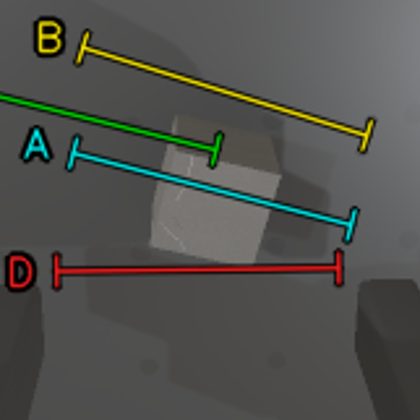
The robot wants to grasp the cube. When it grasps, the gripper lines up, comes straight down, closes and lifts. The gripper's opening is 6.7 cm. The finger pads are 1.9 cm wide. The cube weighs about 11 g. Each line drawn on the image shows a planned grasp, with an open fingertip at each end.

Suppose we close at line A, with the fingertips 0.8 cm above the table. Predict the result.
It's held firmly, and lifts cleanly.
